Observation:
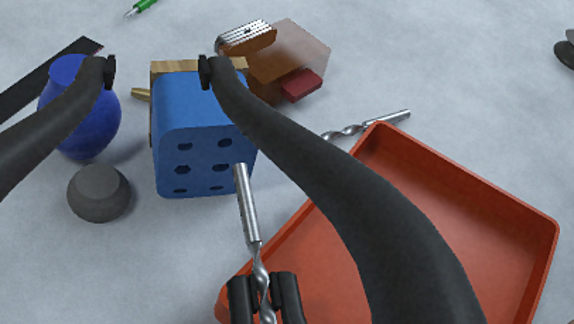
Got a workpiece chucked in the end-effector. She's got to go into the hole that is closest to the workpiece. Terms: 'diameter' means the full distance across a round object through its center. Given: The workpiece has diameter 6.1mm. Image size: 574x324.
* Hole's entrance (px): (225, 143)
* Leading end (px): (238, 165)
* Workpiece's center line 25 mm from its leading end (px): (250, 222)
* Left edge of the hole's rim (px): (217, 145)
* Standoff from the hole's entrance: 15.2 mm
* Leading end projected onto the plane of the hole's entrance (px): (231, 137)
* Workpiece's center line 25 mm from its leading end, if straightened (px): (251, 217)

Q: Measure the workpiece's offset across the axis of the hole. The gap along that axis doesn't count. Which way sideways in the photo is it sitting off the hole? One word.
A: right

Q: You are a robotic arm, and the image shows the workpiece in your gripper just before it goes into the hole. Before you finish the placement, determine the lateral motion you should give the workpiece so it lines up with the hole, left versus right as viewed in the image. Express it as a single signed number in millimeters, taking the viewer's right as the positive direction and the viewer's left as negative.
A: -3.2 mm

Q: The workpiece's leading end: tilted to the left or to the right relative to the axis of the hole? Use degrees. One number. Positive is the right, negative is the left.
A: +2.6

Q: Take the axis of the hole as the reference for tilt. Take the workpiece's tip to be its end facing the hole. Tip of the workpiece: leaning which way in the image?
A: Right

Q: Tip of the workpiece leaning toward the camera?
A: Yes

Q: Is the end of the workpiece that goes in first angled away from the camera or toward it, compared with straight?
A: toward
